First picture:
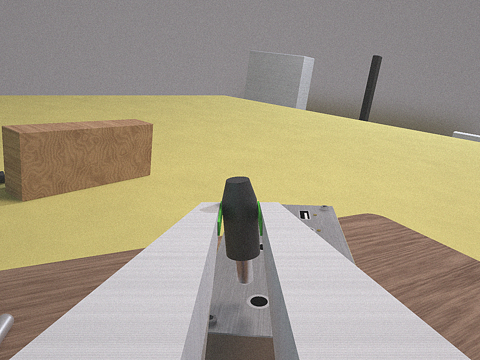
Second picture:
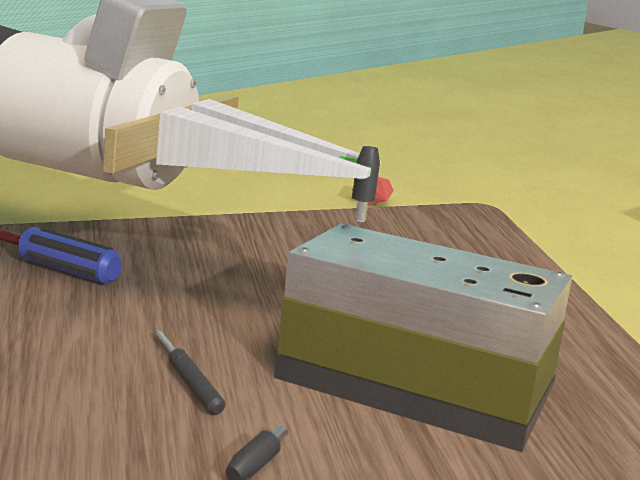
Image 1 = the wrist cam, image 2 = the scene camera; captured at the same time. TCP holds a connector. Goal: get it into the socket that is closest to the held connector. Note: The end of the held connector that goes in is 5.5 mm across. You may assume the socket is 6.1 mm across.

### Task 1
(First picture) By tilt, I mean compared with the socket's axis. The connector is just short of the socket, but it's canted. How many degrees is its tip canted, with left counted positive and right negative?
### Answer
-4.1°
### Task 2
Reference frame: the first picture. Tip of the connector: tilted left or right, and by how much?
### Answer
Right by 4.1°
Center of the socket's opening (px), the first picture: (259, 301)
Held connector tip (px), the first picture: (245, 281)
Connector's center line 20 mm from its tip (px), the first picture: (241, 228)
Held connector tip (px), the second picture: (360, 220)
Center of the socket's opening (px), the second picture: (356, 240)
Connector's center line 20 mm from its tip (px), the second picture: (365, 181)
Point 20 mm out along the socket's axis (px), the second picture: (361, 200)
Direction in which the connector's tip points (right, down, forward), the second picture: [-0.12, 0.96, 0.24]
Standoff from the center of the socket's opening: 8.4 mm
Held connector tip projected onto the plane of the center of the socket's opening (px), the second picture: (358, 237)
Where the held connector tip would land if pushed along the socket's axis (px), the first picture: (245, 302)
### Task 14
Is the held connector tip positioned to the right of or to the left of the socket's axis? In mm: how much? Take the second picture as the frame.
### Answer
Right, 0.5 mm
